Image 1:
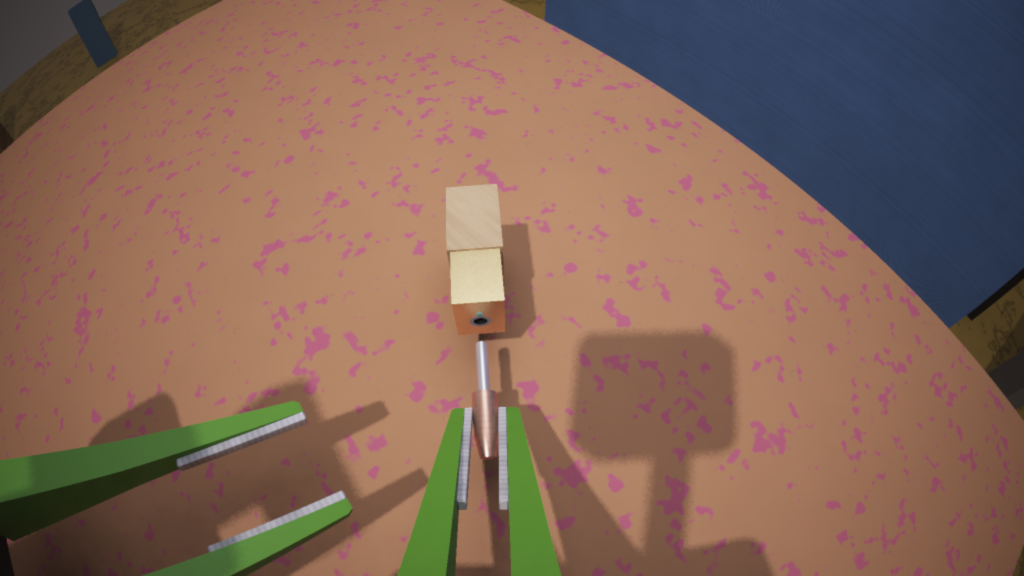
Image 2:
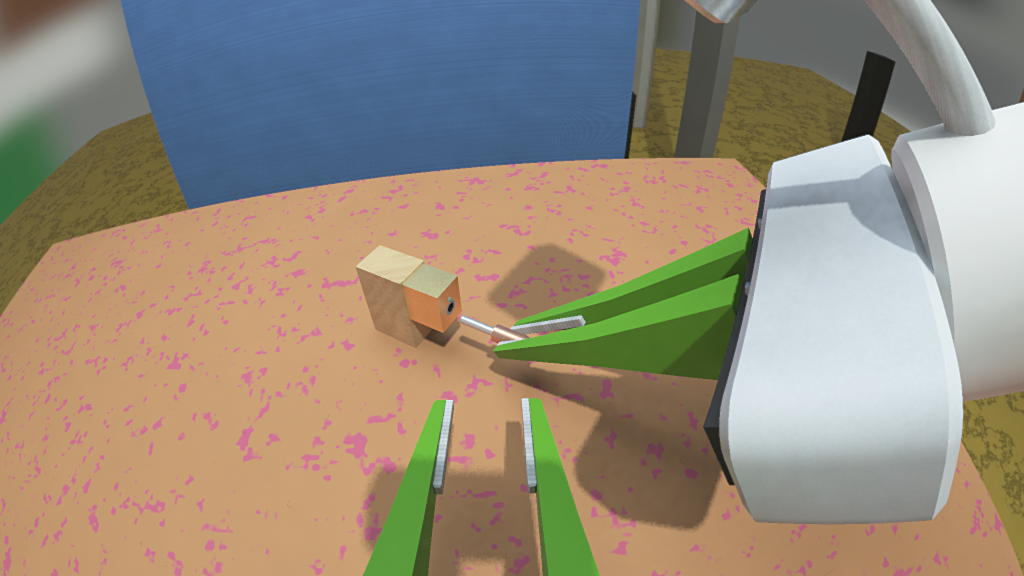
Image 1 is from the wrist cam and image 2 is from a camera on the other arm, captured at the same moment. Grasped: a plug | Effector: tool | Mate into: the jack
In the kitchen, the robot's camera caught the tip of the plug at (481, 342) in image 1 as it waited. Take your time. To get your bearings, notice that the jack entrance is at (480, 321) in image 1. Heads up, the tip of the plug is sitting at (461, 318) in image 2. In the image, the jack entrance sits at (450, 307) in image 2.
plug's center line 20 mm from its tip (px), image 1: (484, 399)
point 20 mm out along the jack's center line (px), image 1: (484, 377)
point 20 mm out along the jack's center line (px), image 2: (488, 321)
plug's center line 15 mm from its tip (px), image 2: (489, 330)
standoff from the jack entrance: 5.6 mm
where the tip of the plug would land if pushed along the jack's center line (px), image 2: (451, 314)
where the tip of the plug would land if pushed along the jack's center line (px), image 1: (480, 327)
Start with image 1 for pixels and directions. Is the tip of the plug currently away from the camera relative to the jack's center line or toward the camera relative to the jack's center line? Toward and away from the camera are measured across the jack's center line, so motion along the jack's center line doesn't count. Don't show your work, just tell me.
away
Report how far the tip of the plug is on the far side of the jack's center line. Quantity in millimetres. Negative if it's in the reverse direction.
4.7
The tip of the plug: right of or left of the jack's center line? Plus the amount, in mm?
0.3 mm left
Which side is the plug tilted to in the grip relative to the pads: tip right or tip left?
left
